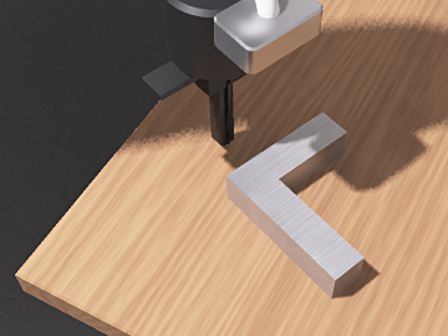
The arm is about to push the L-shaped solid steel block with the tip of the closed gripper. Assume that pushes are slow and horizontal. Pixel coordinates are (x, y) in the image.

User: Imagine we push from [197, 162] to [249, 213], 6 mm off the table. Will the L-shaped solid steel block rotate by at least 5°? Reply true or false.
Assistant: true
